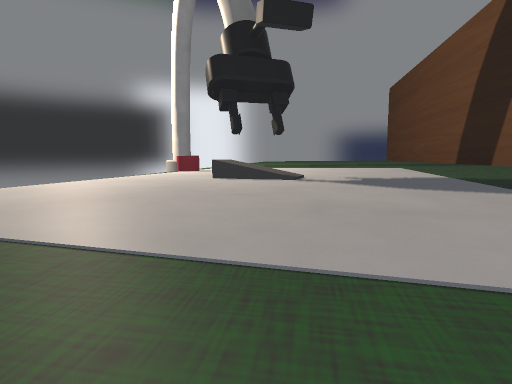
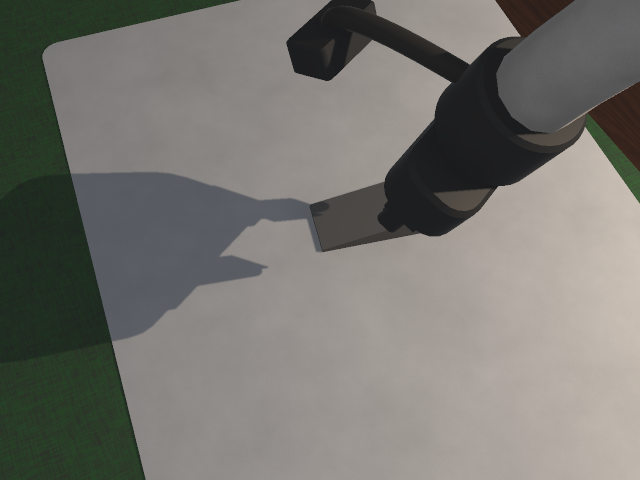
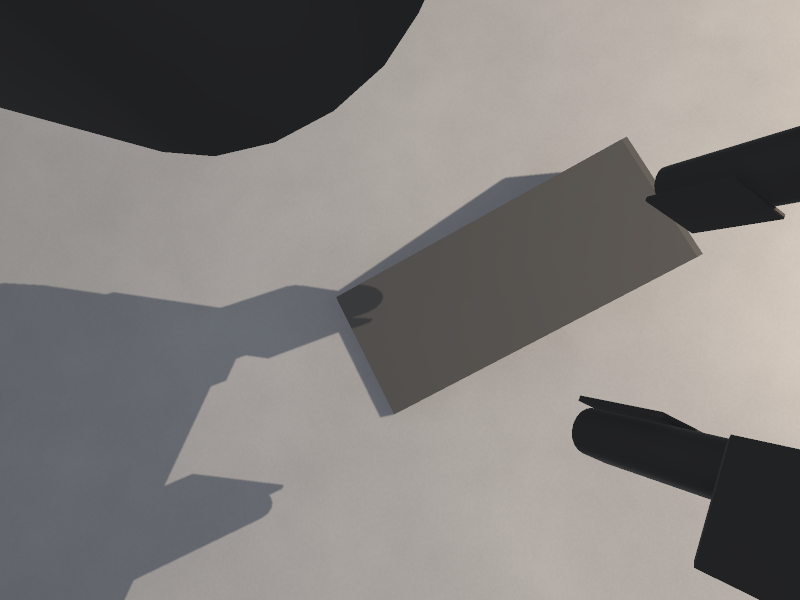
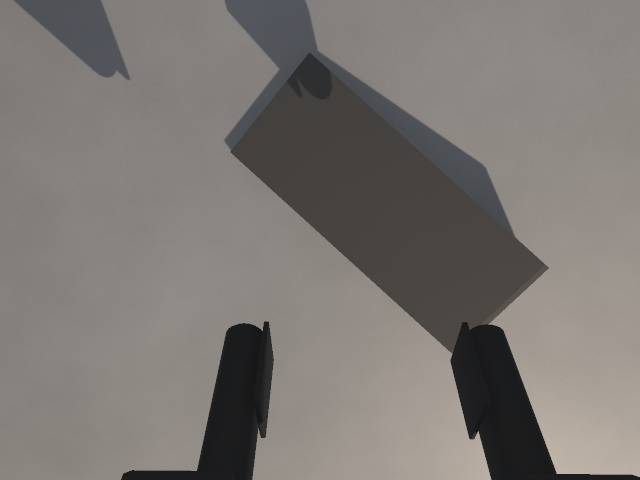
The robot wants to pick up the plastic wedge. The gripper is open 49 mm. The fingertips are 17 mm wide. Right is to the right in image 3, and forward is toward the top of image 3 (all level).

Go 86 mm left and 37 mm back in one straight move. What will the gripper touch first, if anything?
Nothing
